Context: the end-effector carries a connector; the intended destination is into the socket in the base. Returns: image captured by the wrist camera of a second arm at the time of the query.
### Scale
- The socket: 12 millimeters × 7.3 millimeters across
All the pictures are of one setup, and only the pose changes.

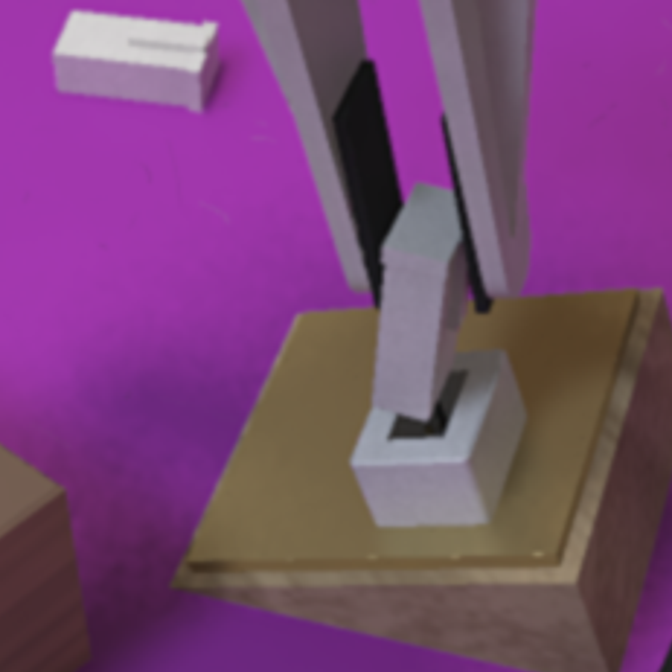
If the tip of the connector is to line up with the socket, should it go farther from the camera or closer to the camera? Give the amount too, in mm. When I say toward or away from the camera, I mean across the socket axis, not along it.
Closer, 1.2 mm
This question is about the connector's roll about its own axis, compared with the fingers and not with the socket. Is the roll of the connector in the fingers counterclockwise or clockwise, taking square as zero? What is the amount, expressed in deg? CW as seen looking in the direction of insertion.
0 degrees
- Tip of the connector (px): (413, 386)
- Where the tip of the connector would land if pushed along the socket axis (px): (419, 401)

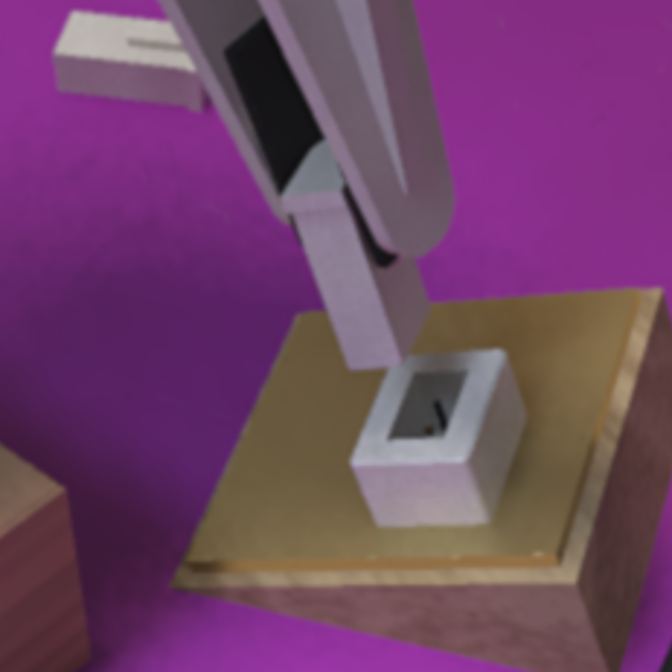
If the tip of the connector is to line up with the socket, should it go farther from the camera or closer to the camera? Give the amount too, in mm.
Closer, 2.5 mm
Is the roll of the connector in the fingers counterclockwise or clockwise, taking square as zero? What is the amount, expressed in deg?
Counterclockwise, 25 degrees
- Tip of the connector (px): (391, 341)
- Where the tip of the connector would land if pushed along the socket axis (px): (412, 397)
